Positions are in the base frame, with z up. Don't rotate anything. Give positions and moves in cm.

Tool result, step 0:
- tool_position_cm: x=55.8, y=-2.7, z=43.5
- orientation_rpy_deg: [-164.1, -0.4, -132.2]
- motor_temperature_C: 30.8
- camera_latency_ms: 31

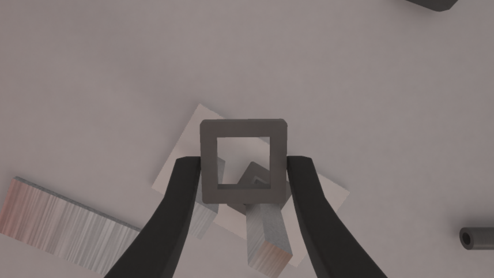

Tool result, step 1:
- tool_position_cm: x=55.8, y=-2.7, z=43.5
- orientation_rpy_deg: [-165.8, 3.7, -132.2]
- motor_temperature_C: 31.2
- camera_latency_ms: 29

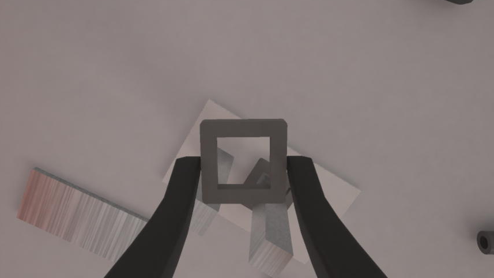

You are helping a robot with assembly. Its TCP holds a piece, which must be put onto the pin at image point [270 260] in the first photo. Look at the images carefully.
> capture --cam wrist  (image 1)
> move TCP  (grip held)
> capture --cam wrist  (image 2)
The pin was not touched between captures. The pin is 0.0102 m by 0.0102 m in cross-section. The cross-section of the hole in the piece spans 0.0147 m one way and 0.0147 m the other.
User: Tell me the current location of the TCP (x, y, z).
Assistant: x=55.8, y=-2.7, z=43.5
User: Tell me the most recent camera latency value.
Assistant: 29 ms
